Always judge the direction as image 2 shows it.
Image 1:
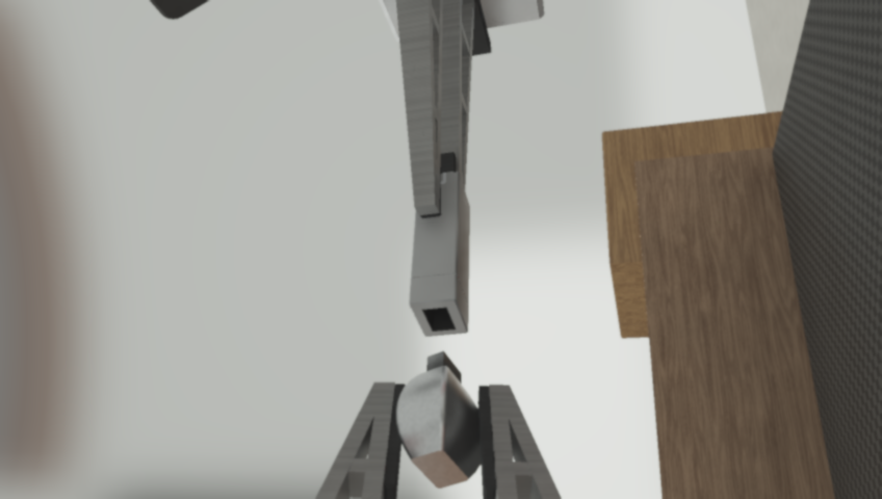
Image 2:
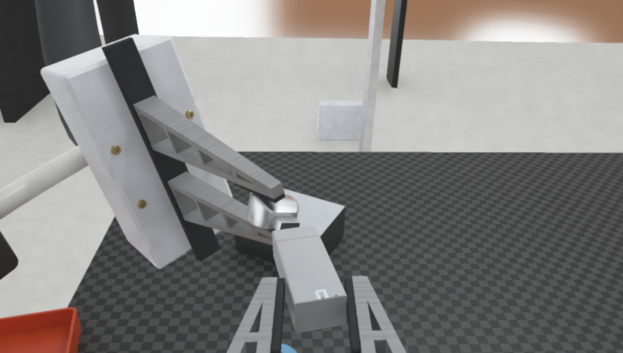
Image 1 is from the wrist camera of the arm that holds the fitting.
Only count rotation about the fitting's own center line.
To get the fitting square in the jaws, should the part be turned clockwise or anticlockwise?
anticlockwise
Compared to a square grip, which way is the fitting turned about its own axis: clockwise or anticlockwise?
clockwise
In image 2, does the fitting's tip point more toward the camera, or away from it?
toward
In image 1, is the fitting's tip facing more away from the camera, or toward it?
away
